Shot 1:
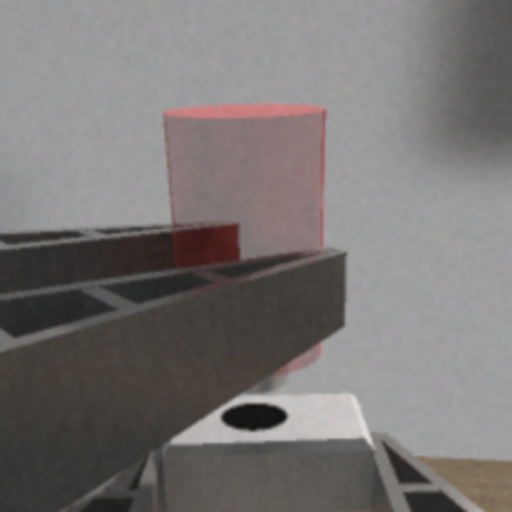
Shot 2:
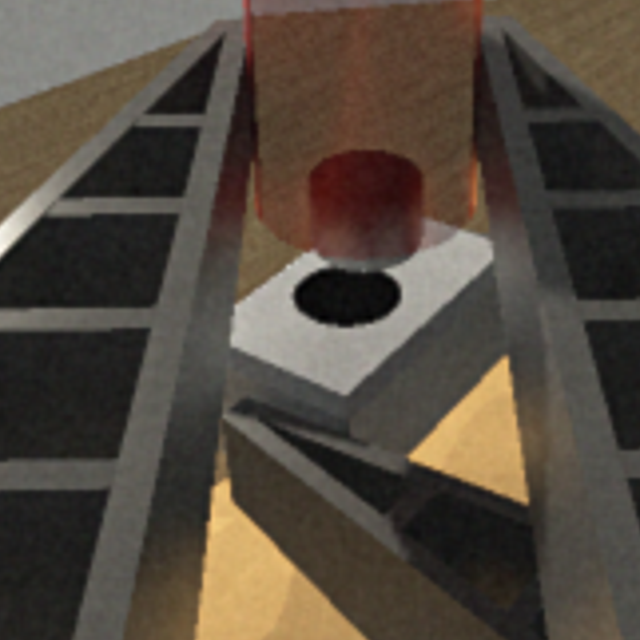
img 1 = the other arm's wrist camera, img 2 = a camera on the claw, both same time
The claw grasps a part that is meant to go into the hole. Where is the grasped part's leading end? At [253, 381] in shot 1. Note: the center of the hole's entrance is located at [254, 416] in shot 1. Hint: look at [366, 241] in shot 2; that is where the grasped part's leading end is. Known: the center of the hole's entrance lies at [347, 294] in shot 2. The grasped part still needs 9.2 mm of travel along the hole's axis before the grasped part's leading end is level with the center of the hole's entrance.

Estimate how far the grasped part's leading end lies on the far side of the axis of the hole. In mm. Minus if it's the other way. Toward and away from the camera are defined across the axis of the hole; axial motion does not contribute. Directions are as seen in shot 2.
-1.9
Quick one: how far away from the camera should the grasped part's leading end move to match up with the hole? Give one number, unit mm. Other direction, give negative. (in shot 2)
+1.9
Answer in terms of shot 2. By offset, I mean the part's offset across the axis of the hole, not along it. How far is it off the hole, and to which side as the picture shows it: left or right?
2.5 mm to the right
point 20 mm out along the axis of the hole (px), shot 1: [251, 322]
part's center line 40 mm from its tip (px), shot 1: [246, 162]
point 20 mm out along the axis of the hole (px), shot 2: [344, 158]
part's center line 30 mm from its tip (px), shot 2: [363, 19]
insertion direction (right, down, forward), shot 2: [0.00, 0.89, 0.46]
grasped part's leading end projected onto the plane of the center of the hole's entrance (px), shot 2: [367, 302]
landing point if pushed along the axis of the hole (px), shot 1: [254, 422]
